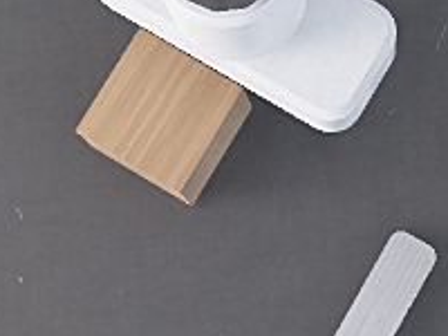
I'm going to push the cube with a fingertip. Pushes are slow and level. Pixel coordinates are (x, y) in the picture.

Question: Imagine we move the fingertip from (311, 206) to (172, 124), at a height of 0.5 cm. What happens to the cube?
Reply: It slides along with almost no turn.
